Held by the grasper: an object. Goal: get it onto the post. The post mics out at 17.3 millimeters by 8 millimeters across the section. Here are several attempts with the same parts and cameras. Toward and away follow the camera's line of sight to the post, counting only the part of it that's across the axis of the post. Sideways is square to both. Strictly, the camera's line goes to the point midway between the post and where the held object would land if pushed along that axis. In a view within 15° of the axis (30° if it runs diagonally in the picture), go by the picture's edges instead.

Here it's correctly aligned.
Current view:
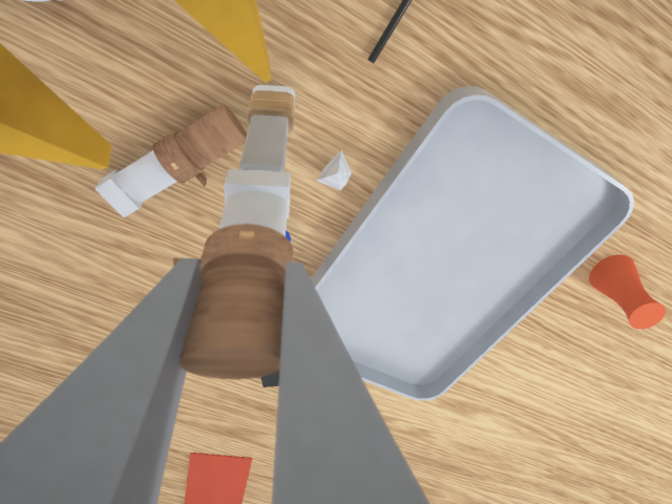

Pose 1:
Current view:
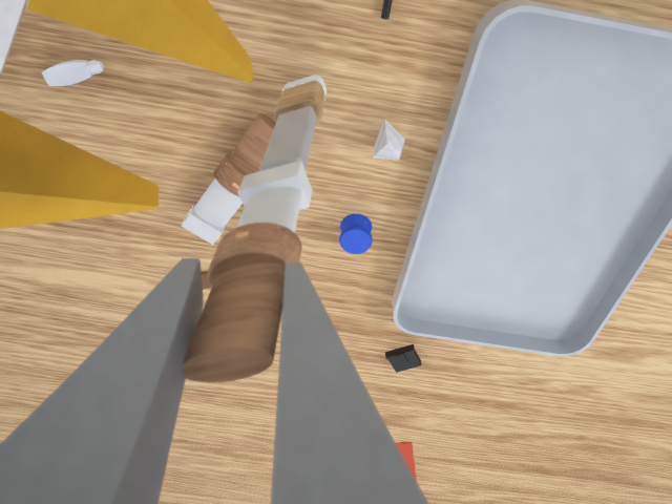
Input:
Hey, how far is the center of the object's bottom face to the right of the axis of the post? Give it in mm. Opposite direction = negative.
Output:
-0.3

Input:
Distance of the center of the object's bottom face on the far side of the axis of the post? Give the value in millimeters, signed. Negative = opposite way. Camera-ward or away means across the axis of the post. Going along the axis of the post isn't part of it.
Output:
-0.2

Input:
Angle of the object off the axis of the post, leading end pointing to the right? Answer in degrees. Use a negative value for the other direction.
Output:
0

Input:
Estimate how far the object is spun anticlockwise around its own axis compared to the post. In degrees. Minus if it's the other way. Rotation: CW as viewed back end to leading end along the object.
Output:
0

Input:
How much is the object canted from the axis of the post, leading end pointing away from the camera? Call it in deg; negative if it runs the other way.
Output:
0

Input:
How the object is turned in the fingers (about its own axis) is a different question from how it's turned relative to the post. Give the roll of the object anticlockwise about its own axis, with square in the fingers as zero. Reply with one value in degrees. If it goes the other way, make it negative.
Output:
22
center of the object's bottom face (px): (278, 183)

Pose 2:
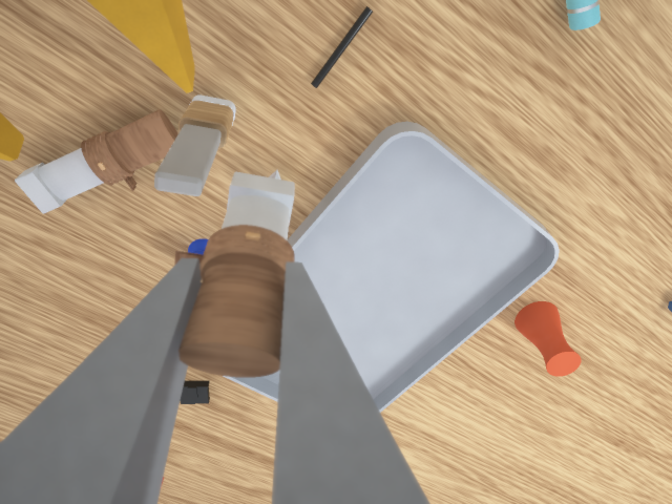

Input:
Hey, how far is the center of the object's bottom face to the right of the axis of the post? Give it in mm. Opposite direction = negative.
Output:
30.3

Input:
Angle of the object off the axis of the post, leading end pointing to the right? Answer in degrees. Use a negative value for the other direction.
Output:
1

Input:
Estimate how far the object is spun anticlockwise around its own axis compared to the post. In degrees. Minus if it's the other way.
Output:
0

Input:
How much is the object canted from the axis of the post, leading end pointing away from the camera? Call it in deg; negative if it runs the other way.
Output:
0

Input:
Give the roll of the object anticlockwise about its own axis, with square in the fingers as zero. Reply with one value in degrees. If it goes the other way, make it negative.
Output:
-8
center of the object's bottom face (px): (262, 192)

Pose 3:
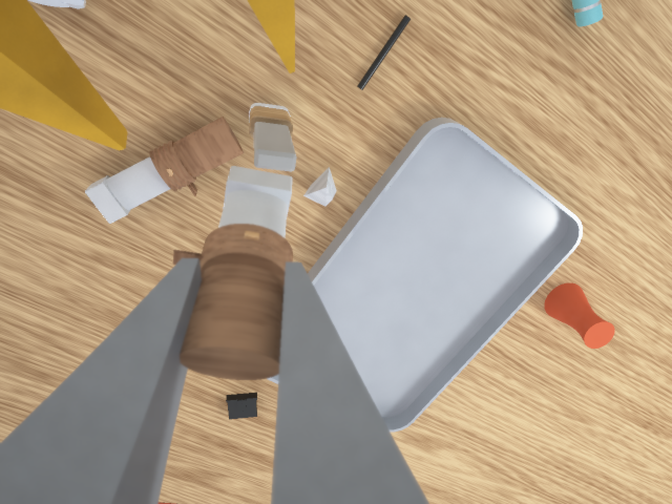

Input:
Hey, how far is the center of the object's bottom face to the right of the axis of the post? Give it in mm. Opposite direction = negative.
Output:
-6.9

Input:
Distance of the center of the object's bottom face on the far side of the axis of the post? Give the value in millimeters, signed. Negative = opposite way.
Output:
1.5

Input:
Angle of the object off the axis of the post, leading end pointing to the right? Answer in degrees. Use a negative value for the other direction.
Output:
6

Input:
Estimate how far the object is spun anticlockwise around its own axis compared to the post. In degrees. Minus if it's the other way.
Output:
-3

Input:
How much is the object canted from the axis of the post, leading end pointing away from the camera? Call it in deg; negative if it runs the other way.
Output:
-8

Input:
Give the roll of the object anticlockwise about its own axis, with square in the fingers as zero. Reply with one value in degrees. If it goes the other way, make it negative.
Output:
-8
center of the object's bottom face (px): (259, 186)

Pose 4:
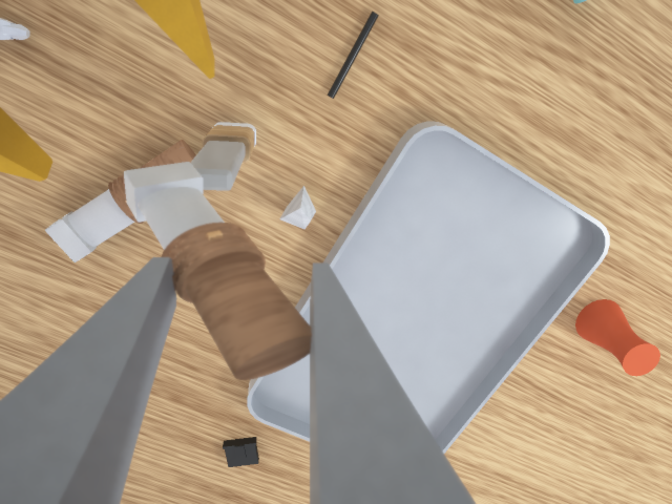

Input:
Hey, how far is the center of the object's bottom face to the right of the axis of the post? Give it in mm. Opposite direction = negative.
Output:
-15.1

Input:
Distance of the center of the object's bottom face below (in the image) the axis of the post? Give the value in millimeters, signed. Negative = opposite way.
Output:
-1.9

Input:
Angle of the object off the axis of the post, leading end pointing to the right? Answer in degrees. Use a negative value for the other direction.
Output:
-29

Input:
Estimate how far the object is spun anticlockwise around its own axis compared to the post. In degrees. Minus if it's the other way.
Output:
0

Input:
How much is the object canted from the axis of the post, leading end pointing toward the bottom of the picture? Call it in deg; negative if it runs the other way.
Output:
-17

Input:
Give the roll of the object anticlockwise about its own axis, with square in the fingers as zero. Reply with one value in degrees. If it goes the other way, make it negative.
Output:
-5
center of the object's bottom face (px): (158, 182)

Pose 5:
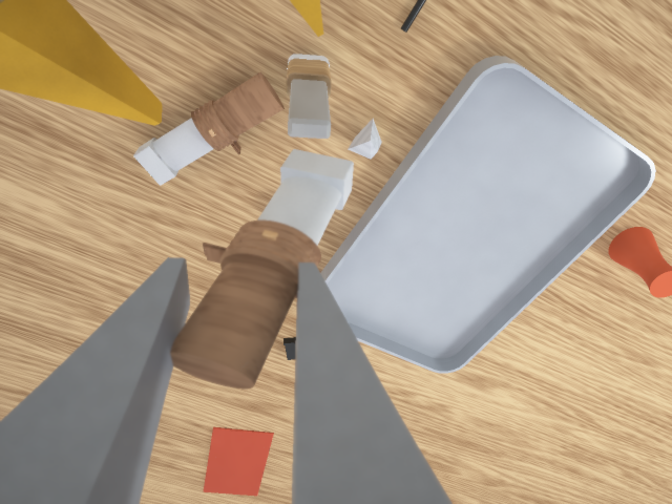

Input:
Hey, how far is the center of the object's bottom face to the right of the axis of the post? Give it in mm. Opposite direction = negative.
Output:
4.5

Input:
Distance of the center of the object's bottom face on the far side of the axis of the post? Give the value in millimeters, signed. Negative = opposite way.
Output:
3.5

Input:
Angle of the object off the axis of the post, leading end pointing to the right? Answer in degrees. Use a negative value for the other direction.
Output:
20

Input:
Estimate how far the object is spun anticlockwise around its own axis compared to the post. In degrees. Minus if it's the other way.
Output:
1

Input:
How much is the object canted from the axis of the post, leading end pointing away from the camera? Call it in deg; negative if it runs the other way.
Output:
-9

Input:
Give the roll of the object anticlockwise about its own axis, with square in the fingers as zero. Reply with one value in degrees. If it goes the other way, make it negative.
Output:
3
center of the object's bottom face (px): (322, 170)
